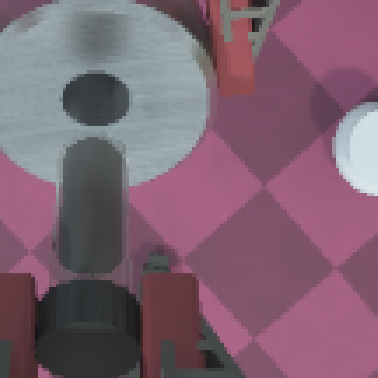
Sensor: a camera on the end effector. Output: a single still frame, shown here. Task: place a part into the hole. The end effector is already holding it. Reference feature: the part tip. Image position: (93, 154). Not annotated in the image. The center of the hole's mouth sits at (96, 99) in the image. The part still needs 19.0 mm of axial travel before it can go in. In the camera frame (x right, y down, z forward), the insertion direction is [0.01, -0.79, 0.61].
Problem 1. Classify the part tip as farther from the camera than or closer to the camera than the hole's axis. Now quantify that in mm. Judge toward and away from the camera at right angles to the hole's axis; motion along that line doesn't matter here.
closer, 2.0 mm
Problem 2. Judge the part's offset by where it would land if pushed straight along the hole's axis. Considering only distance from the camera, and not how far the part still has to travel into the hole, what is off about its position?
It is too close to the camera
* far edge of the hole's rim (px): (95, 126)
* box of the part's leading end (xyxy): [62, 130, 125, 177]
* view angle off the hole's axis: 37°
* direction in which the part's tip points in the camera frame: [0.01, -0.79, 0.61]
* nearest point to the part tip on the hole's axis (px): (94, 162)
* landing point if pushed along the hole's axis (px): (95, 92)
